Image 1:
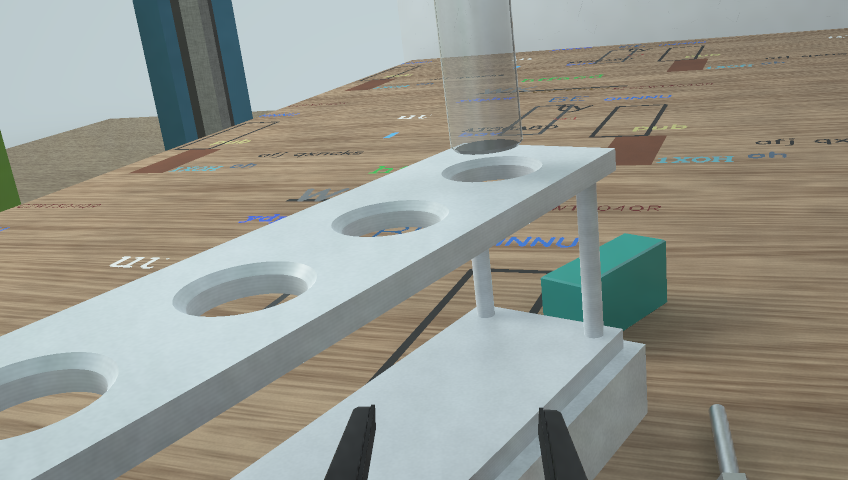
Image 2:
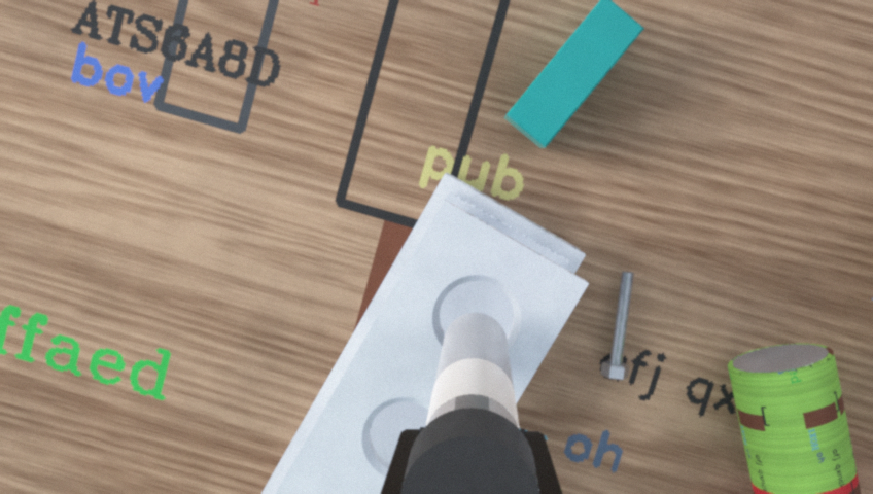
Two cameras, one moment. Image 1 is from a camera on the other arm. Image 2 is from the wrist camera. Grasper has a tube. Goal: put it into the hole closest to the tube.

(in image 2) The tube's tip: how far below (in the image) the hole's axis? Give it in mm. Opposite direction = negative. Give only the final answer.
5
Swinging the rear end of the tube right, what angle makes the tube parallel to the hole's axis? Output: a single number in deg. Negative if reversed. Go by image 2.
0
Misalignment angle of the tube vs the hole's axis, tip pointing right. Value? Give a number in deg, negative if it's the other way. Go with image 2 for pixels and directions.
0
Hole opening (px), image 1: (491, 168)
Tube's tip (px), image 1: (486, 146)
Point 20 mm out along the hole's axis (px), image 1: (483, 83)
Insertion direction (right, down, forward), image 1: [0.11, 0.94, 0.31]
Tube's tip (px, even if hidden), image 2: (475, 342)
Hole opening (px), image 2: (476, 318)
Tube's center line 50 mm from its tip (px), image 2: (473, 394)
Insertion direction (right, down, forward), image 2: [0.04, -0.10, 0.99]
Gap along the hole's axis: 6 mm
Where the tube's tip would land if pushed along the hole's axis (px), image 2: (475, 337)
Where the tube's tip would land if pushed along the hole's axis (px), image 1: (489, 174)
